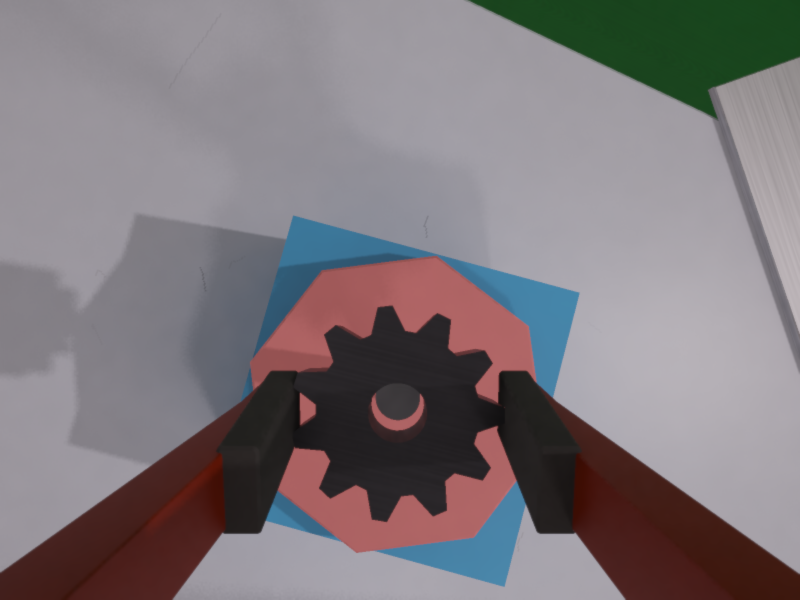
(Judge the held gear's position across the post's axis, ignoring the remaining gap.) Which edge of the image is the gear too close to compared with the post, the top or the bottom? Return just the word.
bottom
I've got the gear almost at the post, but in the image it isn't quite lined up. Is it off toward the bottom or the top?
bottom
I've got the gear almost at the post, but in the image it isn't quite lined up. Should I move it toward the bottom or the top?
top
